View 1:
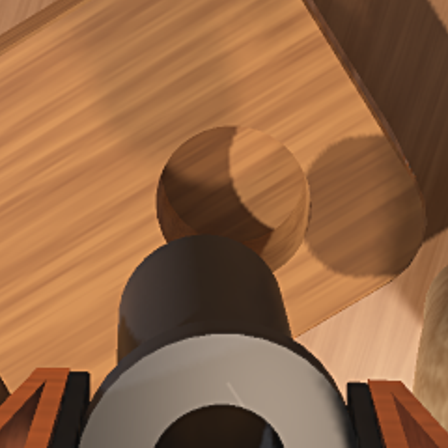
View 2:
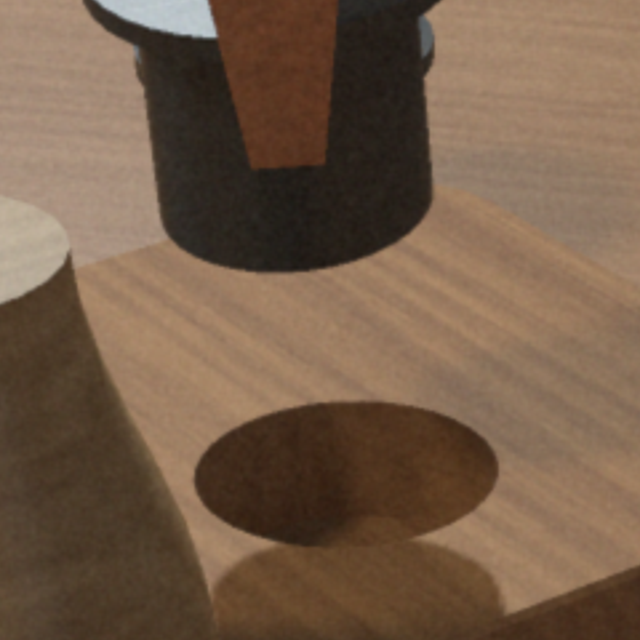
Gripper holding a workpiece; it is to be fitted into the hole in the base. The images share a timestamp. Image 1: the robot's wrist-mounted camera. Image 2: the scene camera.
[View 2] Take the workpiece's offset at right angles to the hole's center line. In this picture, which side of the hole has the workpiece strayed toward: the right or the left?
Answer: It has strayed toward the left.
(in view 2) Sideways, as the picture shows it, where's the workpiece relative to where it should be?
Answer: Too far left
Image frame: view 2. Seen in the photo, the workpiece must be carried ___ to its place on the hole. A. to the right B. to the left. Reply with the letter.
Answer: A
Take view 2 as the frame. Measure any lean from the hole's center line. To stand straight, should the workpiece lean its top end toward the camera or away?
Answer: away
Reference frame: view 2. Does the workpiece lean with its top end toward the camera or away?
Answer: toward
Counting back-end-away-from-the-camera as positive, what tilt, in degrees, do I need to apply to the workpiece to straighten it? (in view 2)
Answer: 6 degrees
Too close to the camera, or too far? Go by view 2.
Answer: Too far.
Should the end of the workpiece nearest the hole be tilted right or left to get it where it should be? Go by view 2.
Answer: left
